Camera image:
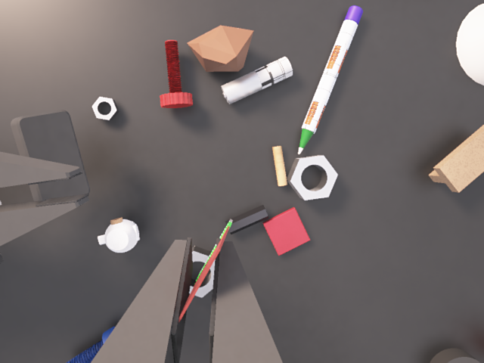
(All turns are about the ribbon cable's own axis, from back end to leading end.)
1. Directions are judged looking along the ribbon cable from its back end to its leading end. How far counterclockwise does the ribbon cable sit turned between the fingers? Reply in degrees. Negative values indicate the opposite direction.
-28
